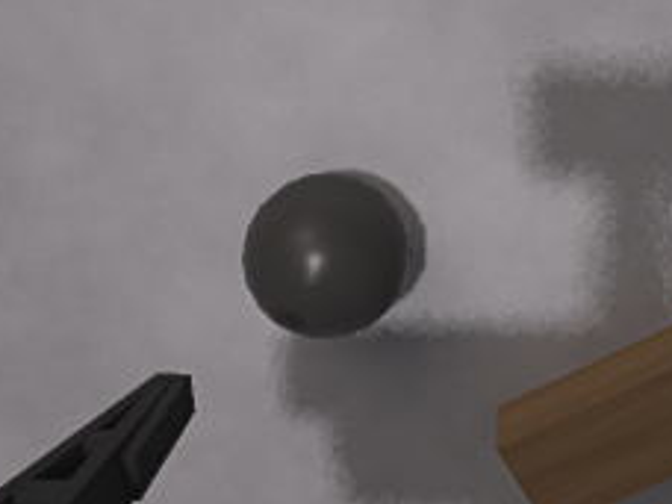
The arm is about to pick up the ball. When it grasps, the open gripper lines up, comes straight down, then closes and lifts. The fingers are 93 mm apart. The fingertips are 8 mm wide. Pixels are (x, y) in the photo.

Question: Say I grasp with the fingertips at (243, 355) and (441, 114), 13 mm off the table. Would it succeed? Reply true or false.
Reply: true
